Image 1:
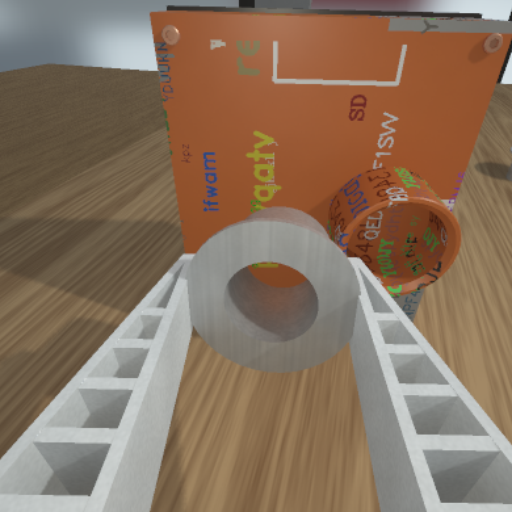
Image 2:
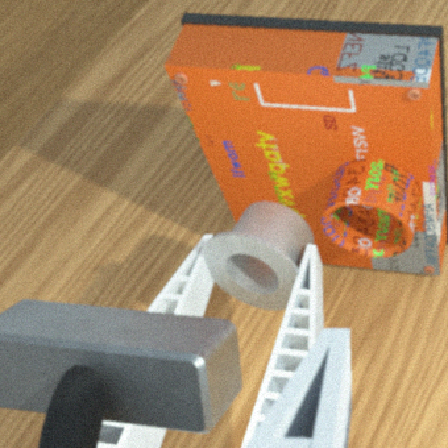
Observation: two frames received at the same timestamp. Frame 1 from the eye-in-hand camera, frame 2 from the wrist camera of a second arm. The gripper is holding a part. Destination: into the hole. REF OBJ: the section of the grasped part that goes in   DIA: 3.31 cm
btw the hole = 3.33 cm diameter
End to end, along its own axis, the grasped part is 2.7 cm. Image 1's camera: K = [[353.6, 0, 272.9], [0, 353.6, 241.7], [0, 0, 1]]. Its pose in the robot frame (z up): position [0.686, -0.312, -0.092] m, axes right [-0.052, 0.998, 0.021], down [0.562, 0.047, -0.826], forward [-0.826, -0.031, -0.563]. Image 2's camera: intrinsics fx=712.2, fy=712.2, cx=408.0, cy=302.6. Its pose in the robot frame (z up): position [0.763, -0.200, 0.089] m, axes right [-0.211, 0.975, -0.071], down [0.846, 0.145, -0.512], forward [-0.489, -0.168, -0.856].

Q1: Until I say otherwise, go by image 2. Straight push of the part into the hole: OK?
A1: No. Swing the part's tail end 9° to the right and 7° further from the camera, pivoting on its leading end. Shift the part 37.0 mm to the right and 12.1 mm nearer to the camera. Then push it straight in.
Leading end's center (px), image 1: [280, 255]
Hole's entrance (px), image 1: [397, 252]
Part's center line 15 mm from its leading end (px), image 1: [275, 279]
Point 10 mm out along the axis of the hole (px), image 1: [406, 271]
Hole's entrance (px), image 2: [366, 231]
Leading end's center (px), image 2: [278, 230]
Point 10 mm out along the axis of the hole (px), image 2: [362, 250]
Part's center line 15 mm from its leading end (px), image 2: [264, 253]
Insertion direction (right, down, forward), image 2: [0.17, -0.85, 0.50]
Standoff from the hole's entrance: 4.4 mm
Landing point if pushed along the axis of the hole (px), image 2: [281, 222]
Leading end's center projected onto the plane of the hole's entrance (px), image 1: [280, 247]
